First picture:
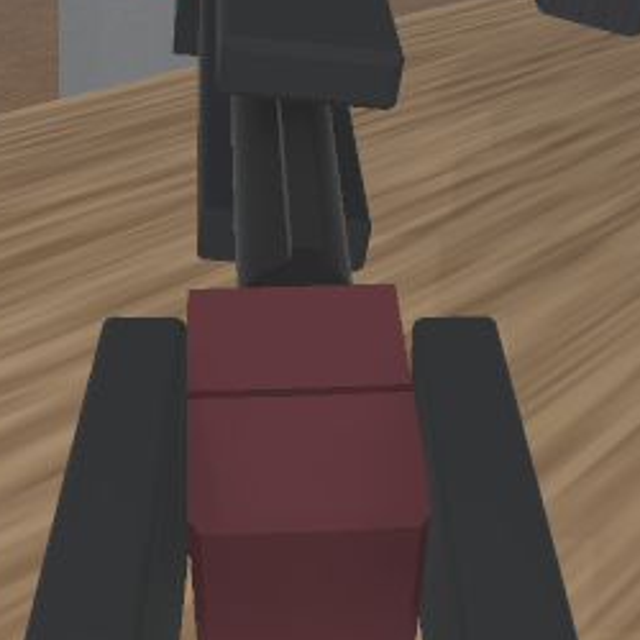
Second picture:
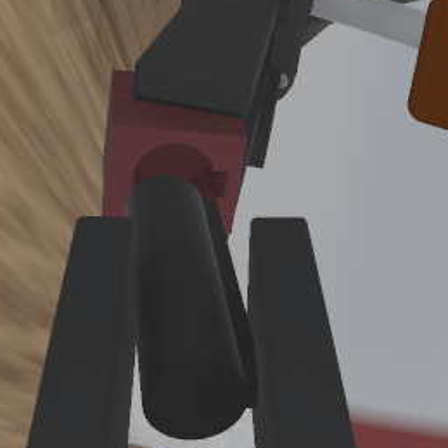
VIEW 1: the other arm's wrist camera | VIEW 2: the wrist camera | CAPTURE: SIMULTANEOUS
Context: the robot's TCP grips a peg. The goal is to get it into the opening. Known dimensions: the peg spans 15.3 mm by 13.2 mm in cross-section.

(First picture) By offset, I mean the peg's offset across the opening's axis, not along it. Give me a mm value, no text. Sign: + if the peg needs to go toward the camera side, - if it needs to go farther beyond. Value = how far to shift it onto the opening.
3
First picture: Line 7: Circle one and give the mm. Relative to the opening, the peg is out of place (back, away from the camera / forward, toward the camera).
Back, away from the camera, 3 mm
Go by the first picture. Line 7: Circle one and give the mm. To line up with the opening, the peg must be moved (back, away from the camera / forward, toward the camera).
Forward, toward the camera, 3 mm
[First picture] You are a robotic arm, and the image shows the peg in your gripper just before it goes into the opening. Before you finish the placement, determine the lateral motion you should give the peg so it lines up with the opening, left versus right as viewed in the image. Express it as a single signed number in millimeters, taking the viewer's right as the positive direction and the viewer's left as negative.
-1 mm
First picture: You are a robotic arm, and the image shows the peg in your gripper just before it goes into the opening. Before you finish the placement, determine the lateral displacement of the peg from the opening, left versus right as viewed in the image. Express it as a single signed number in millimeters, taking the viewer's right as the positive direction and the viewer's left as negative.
+1 mm
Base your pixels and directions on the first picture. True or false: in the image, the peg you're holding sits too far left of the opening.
False
